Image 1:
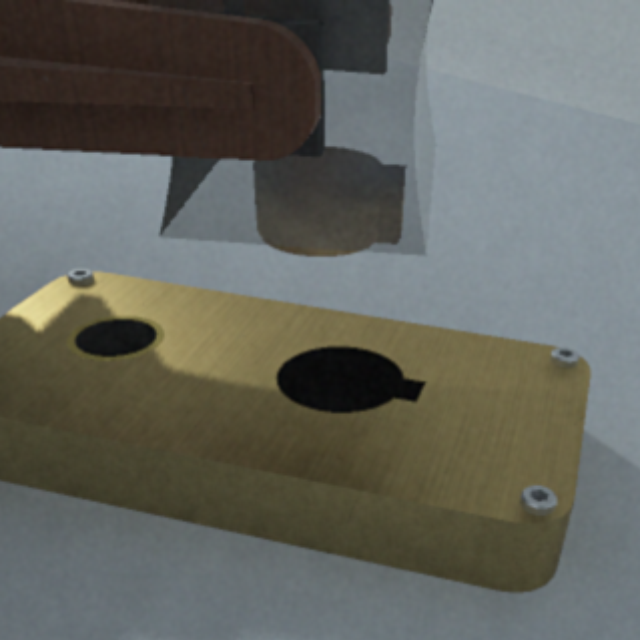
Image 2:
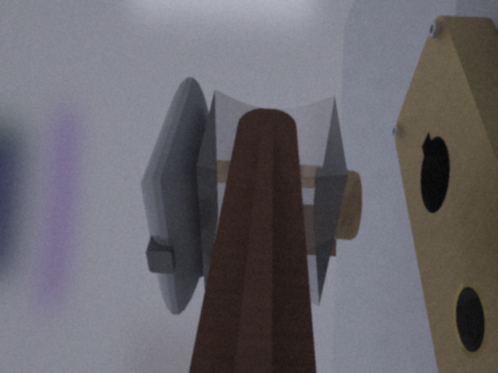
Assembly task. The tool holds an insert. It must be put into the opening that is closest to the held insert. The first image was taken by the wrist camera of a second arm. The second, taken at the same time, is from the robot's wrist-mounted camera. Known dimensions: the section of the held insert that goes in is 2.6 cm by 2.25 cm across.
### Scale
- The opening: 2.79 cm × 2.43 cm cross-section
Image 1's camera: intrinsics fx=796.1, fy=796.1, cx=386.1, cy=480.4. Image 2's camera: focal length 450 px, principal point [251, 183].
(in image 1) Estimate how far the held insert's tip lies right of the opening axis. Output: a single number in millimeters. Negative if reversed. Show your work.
Tip at [319, 233], opening at [340, 377]
Gap along the axis ≈ 23.7 mm
Pushed straight in, it lands at [320, 348]
Its miss has a component of 19.9 px left
Scale that way ≈ 5.15 px/mm
Offset = 19.9 / 5.15 = 3.9 mm
Answer: -3.9
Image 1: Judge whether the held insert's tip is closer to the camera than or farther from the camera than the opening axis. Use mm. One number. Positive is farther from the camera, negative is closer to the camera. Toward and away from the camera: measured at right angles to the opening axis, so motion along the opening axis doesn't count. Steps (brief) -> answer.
Image 1: tip at [319, 233], opening at [340, 377]
Image 2: tip at [354, 205], opening at [433, 174]
Let g be the gap along the axis, d the offset away from image 1's camera, and s the offset to the right in image 1
s ≈ -3.9 mm
In image 1 it looks 25.9 mm out along the axis: 0.86 g + 0.52 d + 0.01 s = 25.9
In image 2 it looks 11.3 mm across the axis (down is positive): 0.86 d - 0.52 s = 11.3
Solving: g = 23.6 mm, d = 10.8 mm
Answer: +10.8
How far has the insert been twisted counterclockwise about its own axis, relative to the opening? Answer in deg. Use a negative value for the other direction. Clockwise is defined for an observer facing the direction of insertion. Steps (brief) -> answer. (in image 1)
Across its tip, its midline runs from [252, 228] to [387, 237]
Matched to the opening, that would run from [255, 224] to [385, 242]
So it's rolled about 11° counterclockwise
Answer: +11
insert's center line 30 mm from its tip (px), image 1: [317, 47]
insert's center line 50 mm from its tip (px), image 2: [200, 196]
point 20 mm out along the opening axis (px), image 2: [370, 171]
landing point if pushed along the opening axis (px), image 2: [428, 209]
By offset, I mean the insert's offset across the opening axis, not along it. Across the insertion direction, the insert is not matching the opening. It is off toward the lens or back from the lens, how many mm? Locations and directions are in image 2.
Back from the lens, 2.7 mm.
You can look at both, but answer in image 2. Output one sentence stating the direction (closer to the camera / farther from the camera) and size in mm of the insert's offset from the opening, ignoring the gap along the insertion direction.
The insert is 2.7 mm farther from the camera.
